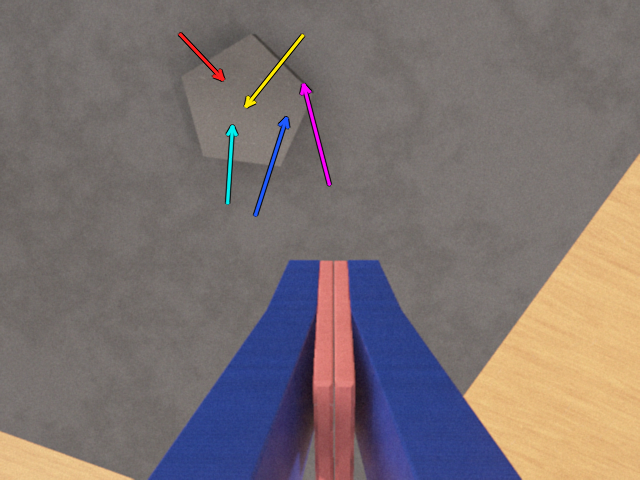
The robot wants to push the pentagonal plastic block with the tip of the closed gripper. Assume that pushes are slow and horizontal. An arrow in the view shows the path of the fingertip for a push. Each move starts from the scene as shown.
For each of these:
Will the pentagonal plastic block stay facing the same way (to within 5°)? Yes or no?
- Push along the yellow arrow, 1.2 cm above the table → Yes
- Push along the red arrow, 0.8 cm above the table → Yes
